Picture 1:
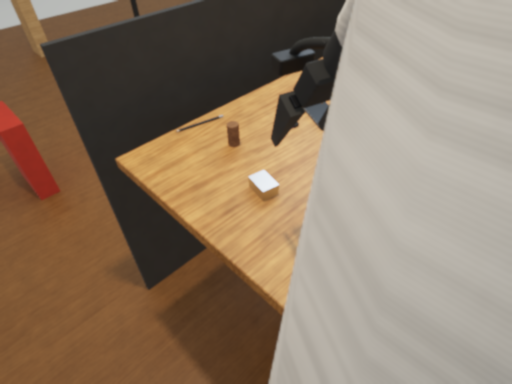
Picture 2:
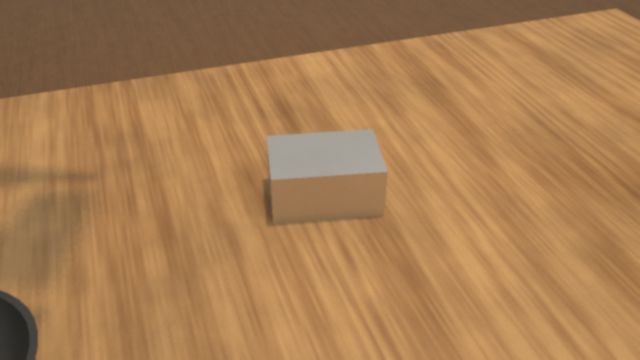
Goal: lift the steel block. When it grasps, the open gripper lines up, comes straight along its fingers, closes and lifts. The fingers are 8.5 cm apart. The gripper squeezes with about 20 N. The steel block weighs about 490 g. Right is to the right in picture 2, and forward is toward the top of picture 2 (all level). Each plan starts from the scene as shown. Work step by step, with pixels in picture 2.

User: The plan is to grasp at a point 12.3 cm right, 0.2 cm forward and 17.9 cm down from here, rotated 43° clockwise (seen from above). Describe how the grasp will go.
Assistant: Open fingertips: (327, 232) and (426, 153)
Their height above the table: 1.6 cm
Way in: clear.
The fingers overlap it by 1.7 cm from their tips.
They meet a corner or a slope.
That's too steep for friction to hold.
Answer: It slips out of the fingers as they lift.

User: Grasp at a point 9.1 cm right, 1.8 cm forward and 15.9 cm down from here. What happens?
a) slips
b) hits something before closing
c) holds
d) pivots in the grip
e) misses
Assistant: Open fingertips: (314, 96) and (322, 189)
Their height above the table: 3.7 cm
Way in: clear.
Between the pads: nothing. They close 0.6 cm short of it.
Answer: e

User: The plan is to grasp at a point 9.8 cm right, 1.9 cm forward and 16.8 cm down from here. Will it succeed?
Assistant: Open fingertips: (326, 110) and (338, 204)
Their height above the table: 2.7 cm
Way in: clear.
The fingers overlap it by 0.5 cm from their tips.
Width at the pads: 3.9 cm
Once gripped, the pads press on it about 5° from head-on.
Weight: about 490 g
Center of mass: (324, 175)
The pads can hold that.
Answer: Yes

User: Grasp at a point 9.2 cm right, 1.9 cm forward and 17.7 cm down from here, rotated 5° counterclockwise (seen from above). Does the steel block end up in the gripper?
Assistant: Open fingertips: (309, 125) and (332, 219)
Their height above the table: 1.9 cm
Way in: clear.
The fingers overlap it by 1.5 cm from their tips.
Width at the pads: 3.9 cm
Once gripped, the pads press on it head-on.
Weight: about 490 g
Center of mass: (324, 175)
The pads can hold that.
Answer: Yes

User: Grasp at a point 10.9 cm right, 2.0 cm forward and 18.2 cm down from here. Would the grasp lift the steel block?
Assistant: Open fingertips: (345, 130) and (360, 226)
Their height above the table: 1.4 cm
Way in: clear.
The fingers overlap it by 2.1 cm from their tips.
Width at the pads: 4.0 cm
Once gripped, the pads press on it head-on.
Weight: about 490 g
Center of mass: (324, 175)
The pads can hold that.
Answer: Yes.
